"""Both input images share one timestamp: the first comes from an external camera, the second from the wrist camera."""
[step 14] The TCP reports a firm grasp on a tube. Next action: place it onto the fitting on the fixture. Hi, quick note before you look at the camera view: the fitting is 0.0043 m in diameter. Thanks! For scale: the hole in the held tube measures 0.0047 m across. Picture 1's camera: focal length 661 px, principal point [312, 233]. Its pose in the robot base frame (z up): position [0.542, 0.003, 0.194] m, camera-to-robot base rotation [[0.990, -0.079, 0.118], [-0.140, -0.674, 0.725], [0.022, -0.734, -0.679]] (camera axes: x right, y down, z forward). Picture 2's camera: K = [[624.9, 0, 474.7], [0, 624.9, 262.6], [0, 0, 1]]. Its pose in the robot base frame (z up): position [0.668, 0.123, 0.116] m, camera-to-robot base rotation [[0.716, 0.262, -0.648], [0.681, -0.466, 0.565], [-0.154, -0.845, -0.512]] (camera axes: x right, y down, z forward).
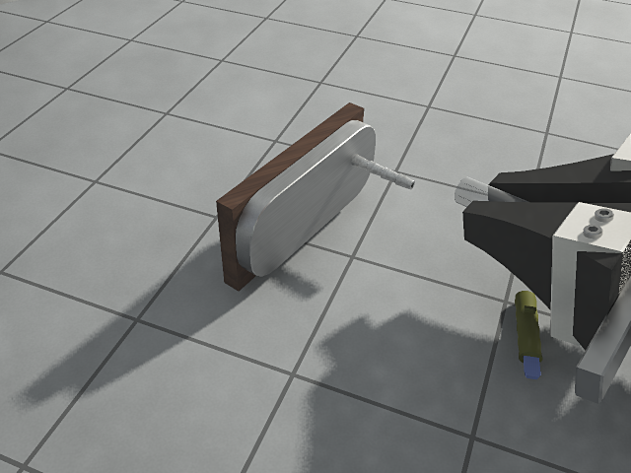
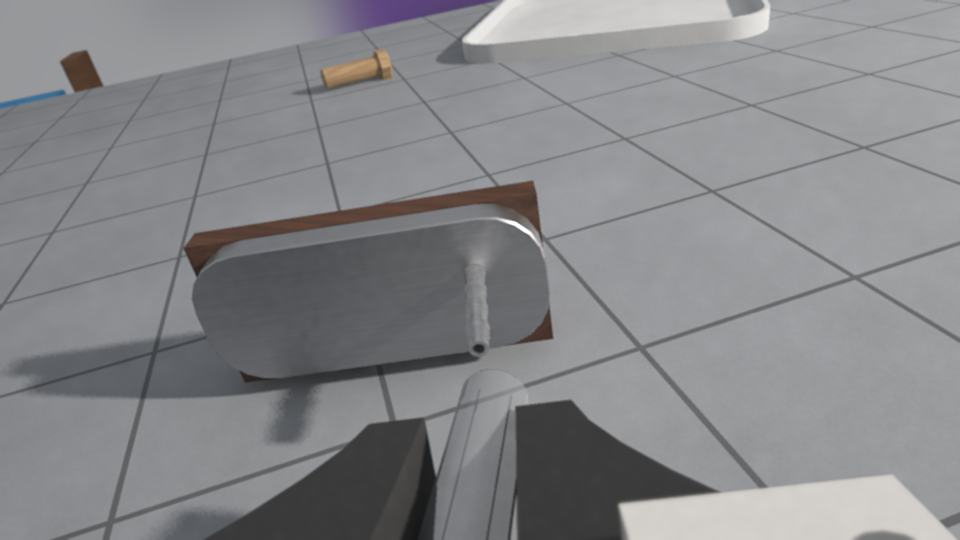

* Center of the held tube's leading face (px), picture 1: [462, 189]
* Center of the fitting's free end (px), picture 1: [412, 185]
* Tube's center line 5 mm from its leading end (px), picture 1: [474, 195]
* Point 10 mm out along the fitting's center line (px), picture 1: [437, 196]
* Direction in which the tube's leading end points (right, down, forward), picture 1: [-0.69, -0.39, 0.61]
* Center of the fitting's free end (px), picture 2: [478, 348]
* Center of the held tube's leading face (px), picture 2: [494, 396]
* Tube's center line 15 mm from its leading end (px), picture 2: [478, 472]
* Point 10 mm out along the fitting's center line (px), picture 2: [480, 390]
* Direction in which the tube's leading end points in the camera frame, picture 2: [0.15, -0.41, 0.90]
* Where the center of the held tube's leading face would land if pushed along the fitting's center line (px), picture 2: [488, 323]
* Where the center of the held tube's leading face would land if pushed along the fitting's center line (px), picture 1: [417, 170]
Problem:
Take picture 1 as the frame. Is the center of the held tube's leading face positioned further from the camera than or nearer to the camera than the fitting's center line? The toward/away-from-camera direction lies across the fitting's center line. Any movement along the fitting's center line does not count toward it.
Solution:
Nearer
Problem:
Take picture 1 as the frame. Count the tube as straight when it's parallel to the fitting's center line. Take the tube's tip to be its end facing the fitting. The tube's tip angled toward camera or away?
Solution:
away
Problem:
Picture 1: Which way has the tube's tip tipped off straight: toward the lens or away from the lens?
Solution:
Away from the lens, by 12.4°.
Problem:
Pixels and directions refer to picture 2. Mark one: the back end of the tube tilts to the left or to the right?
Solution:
left
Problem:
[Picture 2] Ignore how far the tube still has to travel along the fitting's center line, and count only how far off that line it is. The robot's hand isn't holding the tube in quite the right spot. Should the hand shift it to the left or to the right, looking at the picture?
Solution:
It should shift it to the left.
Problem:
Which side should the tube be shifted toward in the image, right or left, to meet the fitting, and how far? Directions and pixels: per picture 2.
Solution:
Left, 2.0 mm
